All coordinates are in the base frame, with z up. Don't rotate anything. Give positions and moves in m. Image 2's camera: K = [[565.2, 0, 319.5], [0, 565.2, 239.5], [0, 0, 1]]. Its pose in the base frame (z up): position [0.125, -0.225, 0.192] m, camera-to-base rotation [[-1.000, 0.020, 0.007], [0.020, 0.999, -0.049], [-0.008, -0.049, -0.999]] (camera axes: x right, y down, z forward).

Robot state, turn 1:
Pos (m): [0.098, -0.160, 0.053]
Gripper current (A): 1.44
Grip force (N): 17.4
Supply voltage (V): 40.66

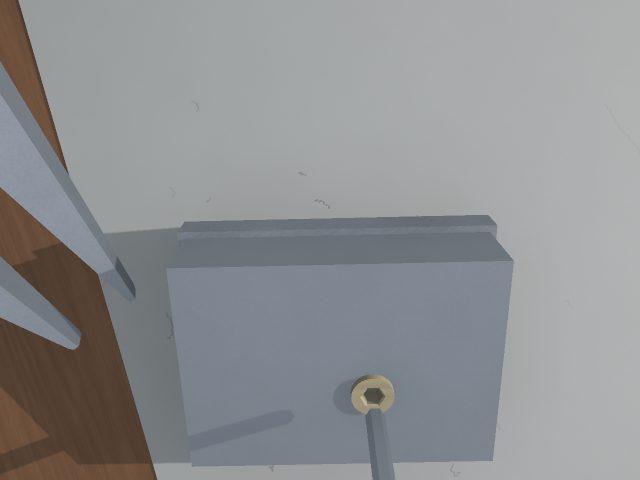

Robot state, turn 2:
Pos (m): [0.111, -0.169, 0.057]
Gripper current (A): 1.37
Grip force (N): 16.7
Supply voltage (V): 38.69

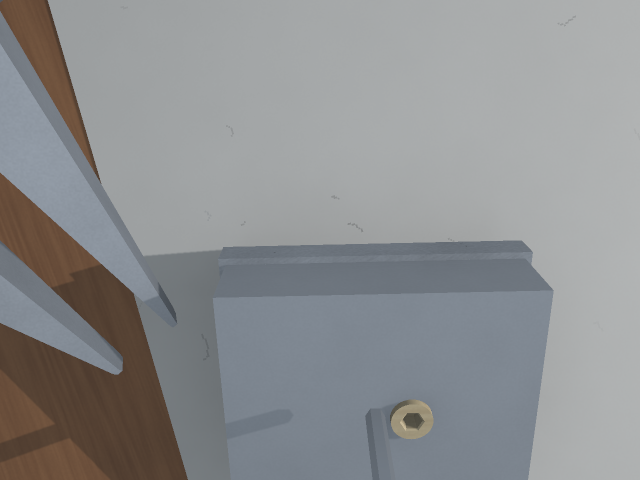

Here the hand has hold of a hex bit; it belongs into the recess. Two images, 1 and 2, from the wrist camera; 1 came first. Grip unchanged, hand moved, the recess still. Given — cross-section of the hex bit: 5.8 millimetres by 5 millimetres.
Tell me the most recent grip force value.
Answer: 16.7 N
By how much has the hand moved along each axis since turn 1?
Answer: [0.013, -0.009, 0.004]
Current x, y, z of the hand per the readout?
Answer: [0.111, -0.169, 0.057]
